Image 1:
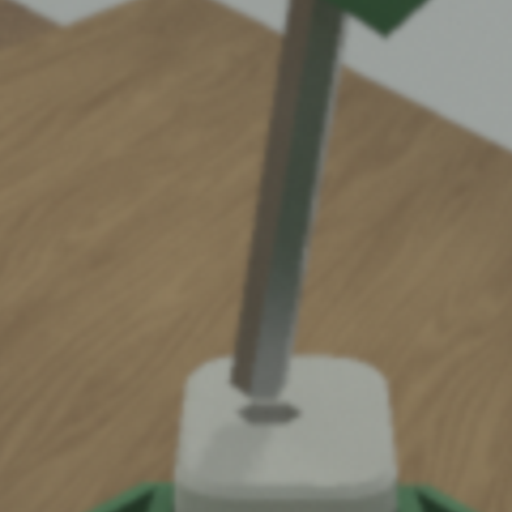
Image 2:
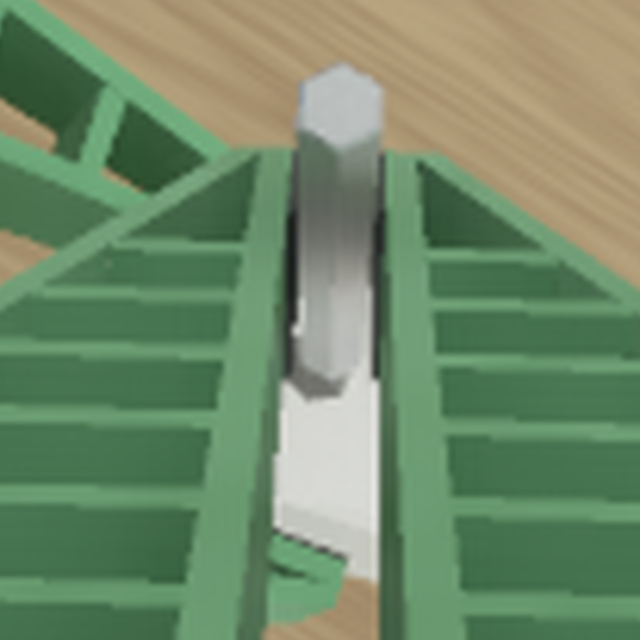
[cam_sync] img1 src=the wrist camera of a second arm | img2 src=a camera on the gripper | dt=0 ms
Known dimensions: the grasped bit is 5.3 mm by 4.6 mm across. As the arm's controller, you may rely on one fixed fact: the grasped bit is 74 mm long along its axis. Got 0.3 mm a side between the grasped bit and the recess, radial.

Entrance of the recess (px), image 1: [269, 413]
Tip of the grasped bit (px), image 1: [257, 386]
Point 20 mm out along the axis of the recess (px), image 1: [270, 195]
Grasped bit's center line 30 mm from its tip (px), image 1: [309, 70]
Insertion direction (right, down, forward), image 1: [-0.02, 0.93, 0.37]
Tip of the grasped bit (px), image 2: [331, 348]
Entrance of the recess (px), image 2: [317, 366]
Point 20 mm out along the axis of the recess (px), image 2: [370, 295]
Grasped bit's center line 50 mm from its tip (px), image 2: [336, 205]
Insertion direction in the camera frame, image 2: [-0.22, 0.33, 0.92]
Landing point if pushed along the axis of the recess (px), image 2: [326, 355]
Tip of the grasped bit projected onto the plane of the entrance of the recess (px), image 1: [257, 411]
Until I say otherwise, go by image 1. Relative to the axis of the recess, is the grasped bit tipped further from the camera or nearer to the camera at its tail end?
Nearer
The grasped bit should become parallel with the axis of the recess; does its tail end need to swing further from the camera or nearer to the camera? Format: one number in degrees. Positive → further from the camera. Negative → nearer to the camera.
+9
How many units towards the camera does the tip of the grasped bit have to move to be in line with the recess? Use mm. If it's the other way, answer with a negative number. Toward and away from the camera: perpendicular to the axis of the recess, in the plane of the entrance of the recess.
+0.4
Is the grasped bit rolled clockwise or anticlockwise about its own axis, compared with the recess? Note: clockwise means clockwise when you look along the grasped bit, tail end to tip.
Anticlockwise
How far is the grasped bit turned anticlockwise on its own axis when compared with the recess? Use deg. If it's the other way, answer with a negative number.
+15
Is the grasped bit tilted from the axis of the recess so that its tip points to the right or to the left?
Left
